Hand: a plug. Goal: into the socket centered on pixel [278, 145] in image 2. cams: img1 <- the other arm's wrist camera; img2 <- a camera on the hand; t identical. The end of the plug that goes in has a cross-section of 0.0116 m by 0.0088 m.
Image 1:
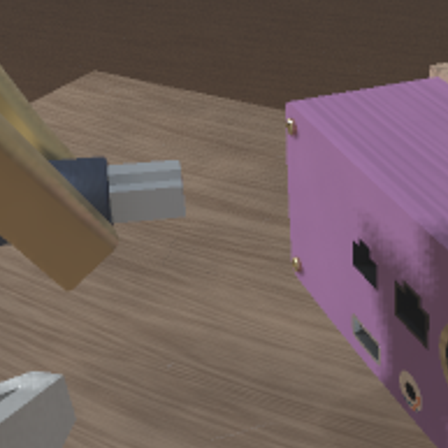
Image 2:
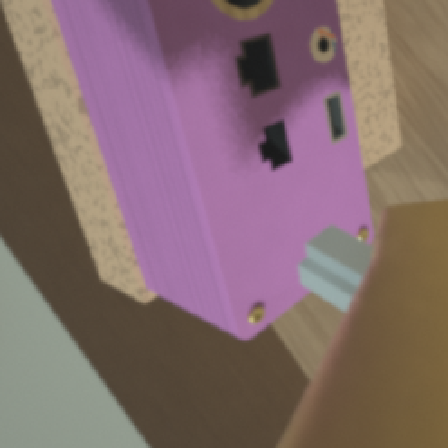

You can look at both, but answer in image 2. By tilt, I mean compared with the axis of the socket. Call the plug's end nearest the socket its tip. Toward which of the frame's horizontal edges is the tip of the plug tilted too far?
Toward the top edge
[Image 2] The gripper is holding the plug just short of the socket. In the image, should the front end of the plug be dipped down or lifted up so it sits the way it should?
down
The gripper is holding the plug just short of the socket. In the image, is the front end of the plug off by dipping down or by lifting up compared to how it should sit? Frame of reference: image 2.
up
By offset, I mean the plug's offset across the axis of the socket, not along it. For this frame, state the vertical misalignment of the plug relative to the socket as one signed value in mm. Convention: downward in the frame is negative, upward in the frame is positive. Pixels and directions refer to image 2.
-20.5 mm
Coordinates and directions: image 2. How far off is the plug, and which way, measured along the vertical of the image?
20.5 mm toward the bottom
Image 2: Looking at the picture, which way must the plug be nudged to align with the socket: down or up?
Up
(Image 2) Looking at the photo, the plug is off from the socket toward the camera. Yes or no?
Yes
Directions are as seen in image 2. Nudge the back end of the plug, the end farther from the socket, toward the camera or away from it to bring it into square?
Toward the camera
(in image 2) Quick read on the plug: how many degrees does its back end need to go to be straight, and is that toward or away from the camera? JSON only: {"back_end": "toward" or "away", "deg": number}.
{"back_end": "toward", "deg": 6}
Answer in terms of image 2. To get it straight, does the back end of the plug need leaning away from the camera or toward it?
Toward the camera
